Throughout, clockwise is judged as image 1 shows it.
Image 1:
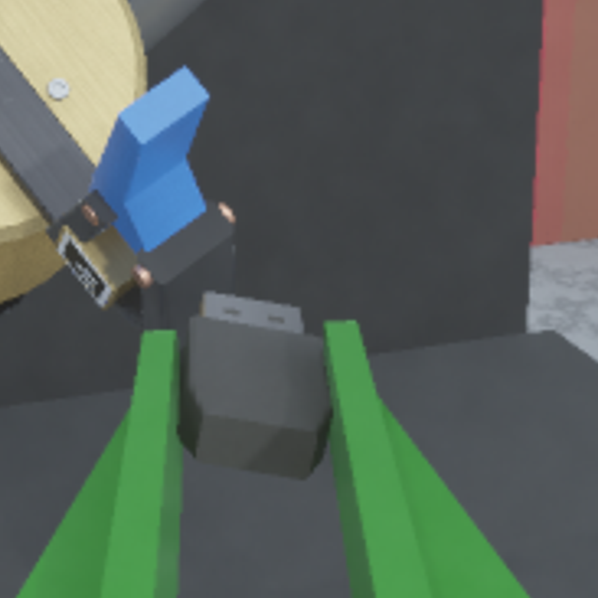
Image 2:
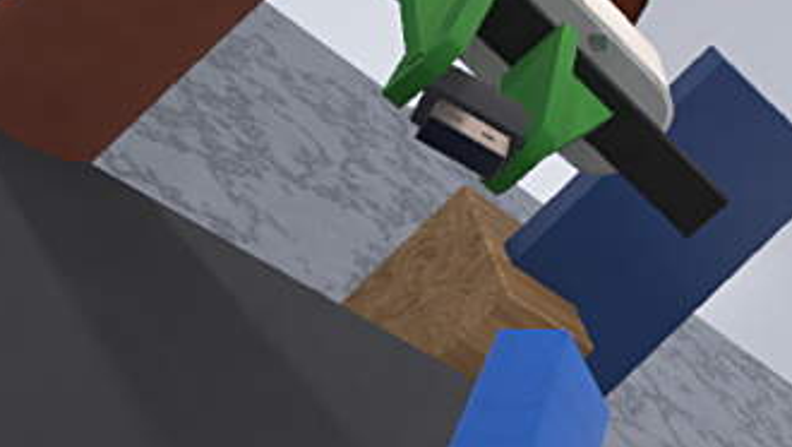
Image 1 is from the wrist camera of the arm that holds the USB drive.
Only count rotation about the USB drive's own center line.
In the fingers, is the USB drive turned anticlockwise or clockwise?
clockwise

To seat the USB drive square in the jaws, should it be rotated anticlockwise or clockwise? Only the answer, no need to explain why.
anticlockwise

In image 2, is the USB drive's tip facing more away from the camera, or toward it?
toward
